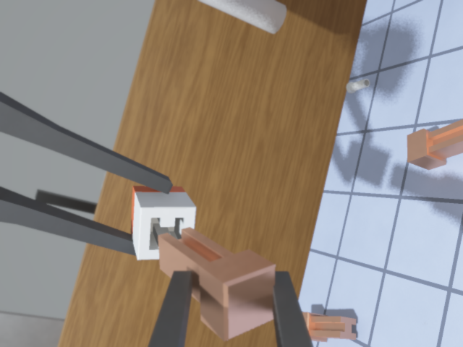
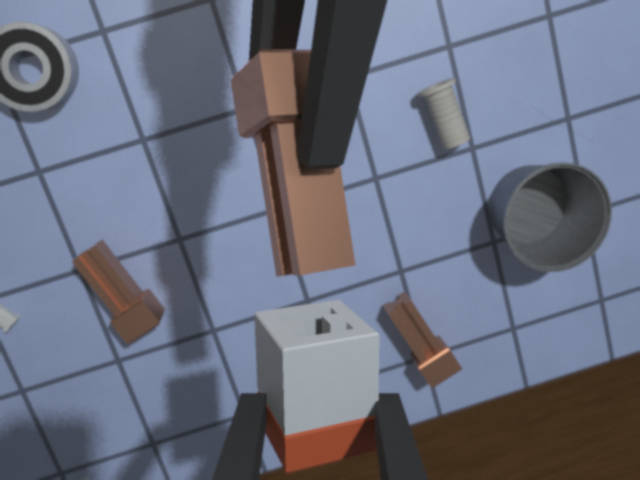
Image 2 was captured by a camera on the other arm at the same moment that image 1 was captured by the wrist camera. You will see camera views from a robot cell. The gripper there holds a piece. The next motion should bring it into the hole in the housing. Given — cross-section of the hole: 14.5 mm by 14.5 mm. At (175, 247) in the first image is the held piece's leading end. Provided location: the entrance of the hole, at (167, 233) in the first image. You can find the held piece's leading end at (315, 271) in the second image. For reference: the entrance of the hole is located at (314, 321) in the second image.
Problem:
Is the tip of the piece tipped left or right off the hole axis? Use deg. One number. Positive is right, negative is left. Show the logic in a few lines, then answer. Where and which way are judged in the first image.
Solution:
Tip at (175, 247)
50 mm back along its center line: (251, 303)
If it were straight, that would be at (206, 316)
The difference has a component of 47.3 px right
At about 3.31 px/mm, that's 47.3 / 3.31 = 14.3 mm
Its tail end leans asin(14.3 / 50) = 17° that way, so its tip points left
So: -17
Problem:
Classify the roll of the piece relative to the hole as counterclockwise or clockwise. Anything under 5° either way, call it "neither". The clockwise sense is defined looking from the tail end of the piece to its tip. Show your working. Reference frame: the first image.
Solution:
Across its tip, its midline runs from (158, 252) to (190, 243)
Matched to the hole, that would run from (158, 250) to (190, 244)
So it's rolled about 7° counterclockwise
So: counterclockwise
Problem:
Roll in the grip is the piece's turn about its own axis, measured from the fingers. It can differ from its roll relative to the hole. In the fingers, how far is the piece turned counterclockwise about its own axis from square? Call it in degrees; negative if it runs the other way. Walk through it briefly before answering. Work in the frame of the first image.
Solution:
Across its tip, its midline runs from (158, 252) to (190, 243)
Square in the fingers, that would run from (158, 251) to (190, 243)
So it's rolled about 1° counterclockwise
So: +1
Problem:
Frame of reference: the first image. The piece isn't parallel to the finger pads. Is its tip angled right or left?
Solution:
left
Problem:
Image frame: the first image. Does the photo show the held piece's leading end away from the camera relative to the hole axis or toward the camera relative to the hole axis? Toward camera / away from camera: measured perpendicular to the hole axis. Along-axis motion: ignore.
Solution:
away
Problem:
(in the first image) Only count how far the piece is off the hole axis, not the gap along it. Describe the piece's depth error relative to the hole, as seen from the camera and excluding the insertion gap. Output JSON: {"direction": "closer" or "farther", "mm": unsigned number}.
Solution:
{"direction": "farther", "mm": 1.2}
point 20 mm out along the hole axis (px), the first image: (176, 253)
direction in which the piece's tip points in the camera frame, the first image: [-0.58, -0.22, 0.79]
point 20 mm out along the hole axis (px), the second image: (313, 242)
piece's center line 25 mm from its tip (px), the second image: (299, 167)
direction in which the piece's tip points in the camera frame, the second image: [0.15, 0.99, 0.00]
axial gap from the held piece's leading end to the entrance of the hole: 12.5 mm
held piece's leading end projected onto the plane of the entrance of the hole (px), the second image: (315, 319)
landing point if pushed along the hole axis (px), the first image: (169, 235)
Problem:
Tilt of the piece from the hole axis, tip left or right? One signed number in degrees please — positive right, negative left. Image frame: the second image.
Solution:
+8
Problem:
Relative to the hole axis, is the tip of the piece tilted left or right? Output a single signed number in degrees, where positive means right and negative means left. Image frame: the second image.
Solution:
+8
